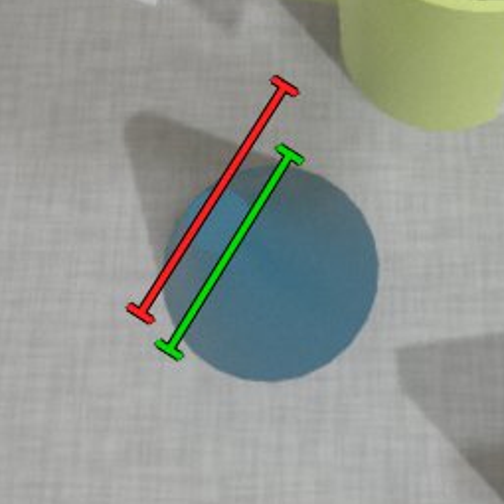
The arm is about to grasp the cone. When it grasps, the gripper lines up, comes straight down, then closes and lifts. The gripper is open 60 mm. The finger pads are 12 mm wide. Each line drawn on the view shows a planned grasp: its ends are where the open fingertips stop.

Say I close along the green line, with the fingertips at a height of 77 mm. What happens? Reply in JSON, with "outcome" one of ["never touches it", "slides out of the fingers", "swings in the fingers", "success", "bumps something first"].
{"outcome": "success"}
